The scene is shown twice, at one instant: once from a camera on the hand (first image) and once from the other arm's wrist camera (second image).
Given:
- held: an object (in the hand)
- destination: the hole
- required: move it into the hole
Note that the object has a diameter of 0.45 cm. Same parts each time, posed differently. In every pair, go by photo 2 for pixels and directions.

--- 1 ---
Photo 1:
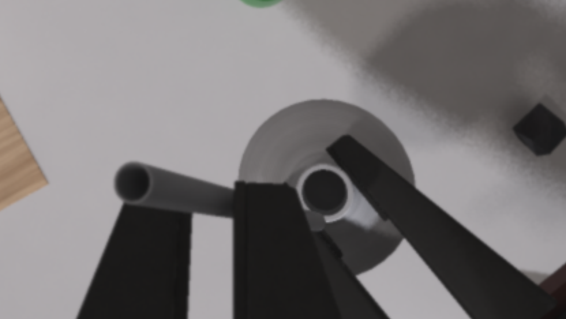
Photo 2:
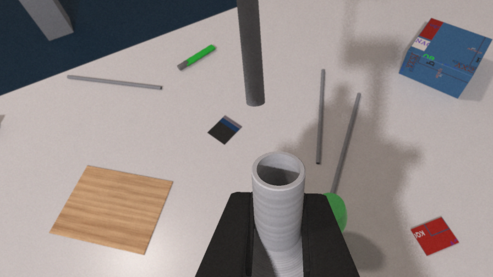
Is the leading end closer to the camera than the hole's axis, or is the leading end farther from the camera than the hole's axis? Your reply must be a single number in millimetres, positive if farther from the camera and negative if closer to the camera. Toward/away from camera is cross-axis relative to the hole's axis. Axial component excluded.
-3.4
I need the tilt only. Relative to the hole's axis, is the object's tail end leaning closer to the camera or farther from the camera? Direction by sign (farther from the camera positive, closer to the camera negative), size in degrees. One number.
9
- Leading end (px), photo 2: (255, 102)
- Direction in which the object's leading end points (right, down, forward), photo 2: [0.07, 0.88, 0.47]
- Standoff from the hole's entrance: 26.3 mm

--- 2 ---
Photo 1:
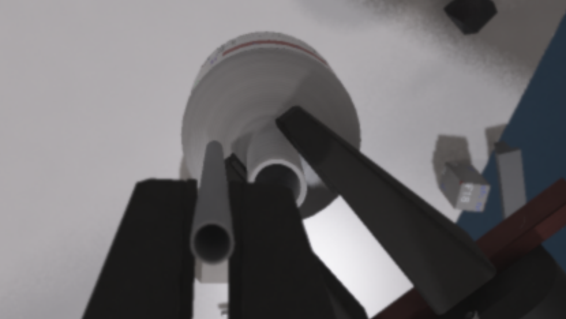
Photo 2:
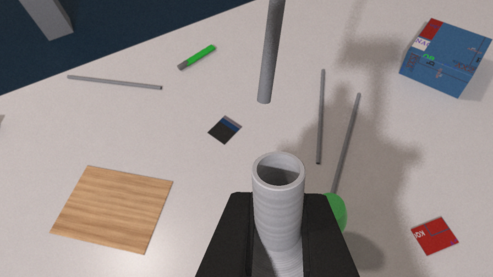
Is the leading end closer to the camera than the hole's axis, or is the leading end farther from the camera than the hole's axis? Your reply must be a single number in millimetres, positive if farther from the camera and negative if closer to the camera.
20.5
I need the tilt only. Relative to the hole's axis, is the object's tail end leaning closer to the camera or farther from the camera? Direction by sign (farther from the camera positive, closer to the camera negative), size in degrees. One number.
7
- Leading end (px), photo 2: (263, 100)
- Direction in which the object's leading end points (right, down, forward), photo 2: [-0.11, 0.85, 0.51]
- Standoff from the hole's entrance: 10.4 mm

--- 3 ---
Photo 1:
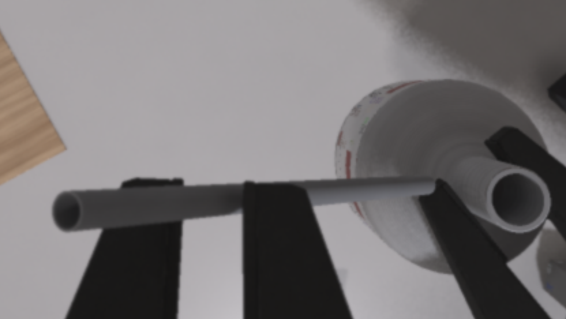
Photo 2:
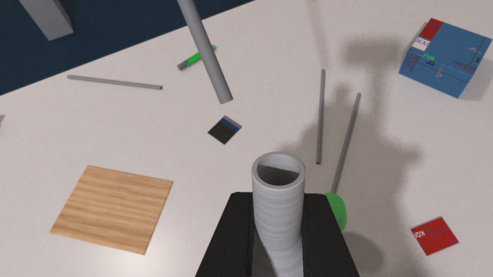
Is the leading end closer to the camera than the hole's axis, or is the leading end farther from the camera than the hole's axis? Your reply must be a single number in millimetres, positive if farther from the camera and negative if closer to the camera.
20.7
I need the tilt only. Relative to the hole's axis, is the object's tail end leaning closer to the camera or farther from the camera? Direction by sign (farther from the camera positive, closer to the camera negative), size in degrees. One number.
25
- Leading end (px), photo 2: (226, 101)
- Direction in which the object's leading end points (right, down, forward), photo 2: [0.36, 0.91, 0.21]
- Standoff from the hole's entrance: 10.8 mm
